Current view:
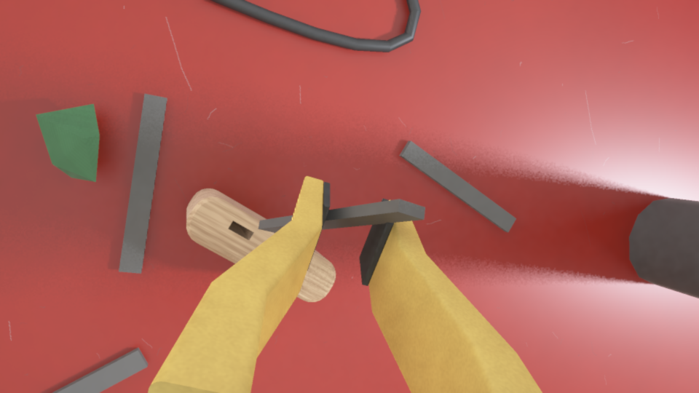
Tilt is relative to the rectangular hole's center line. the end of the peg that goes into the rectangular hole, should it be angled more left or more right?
right
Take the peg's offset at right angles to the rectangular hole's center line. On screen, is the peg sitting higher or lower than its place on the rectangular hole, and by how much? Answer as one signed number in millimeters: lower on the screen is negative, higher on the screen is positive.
+2 mm
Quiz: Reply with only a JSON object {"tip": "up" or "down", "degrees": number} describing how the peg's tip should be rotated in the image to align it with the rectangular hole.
{"tip": "up", "degrees": 11}
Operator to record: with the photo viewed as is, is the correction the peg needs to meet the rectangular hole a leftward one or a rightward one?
Leftward
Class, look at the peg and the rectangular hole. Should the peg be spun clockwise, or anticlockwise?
clockwise
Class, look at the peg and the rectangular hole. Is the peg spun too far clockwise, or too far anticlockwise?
anticlockwise
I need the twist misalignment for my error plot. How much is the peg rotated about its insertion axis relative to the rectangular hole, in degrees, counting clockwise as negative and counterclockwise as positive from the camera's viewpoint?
17°
